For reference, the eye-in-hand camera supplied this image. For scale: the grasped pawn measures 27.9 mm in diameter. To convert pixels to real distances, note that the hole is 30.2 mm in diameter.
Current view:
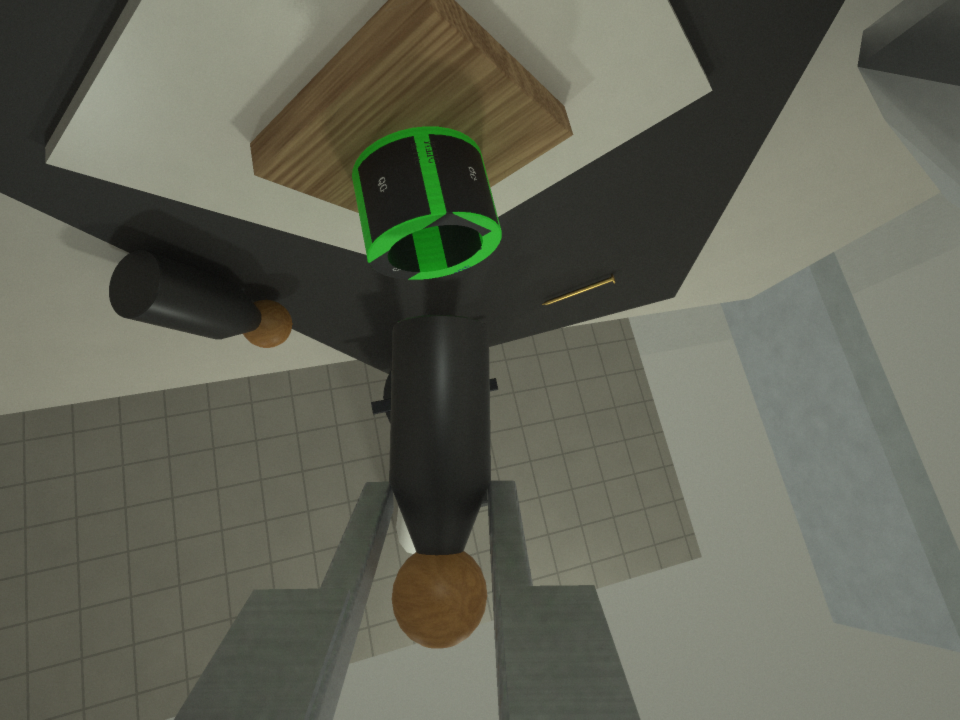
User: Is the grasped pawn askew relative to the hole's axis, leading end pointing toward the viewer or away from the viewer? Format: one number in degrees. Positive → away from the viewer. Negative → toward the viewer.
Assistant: -2.0
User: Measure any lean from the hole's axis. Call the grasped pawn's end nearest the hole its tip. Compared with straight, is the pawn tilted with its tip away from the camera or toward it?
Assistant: It's tilted with its tip toward the camera.
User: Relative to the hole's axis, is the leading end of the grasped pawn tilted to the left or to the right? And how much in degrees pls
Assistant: right, 12.1°
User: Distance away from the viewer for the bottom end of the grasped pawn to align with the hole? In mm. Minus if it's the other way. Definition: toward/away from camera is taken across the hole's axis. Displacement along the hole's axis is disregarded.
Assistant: 4.4
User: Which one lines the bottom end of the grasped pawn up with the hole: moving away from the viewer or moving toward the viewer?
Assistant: away
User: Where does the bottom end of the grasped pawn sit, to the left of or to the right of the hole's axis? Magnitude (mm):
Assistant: left, 3.4 mm
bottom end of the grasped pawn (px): (441, 328)
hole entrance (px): (435, 250)
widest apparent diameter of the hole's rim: 96 px
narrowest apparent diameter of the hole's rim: 44 px
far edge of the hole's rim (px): (439, 270)
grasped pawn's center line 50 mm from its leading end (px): (440, 505)
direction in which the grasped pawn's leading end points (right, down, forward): [-0.01, -0.98, 0.20]
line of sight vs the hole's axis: 63.9°
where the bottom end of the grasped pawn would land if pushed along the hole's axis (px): (423, 246)
